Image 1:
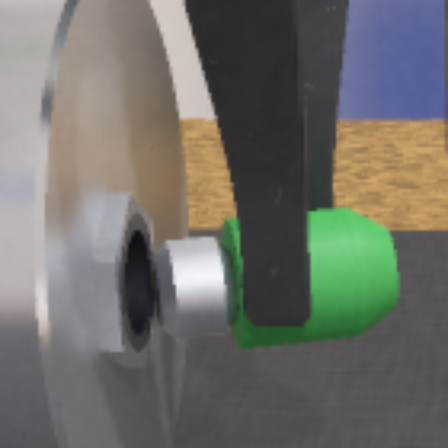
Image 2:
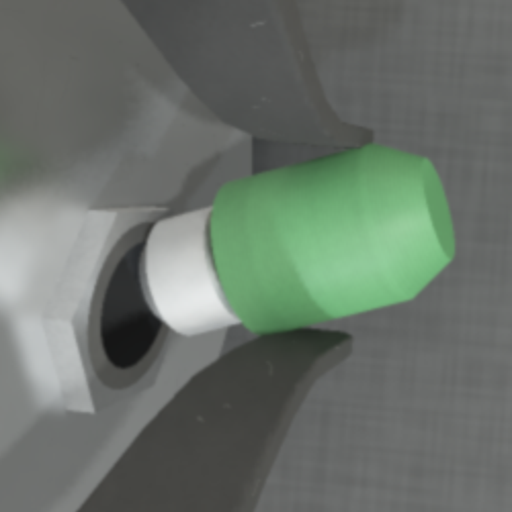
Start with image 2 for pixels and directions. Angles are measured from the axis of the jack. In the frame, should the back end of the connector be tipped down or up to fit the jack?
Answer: down
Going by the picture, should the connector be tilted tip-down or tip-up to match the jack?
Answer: tip-up
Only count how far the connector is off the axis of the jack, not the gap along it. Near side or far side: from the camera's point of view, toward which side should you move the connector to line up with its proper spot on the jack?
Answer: Near side
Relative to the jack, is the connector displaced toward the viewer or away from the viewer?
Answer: Away from the viewer
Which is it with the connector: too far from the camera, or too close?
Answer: Too far from the camera, 2.1 mm.
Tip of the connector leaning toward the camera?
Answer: No
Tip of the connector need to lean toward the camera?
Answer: Yes
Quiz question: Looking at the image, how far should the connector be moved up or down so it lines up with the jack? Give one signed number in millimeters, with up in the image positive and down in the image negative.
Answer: -3.8 mm
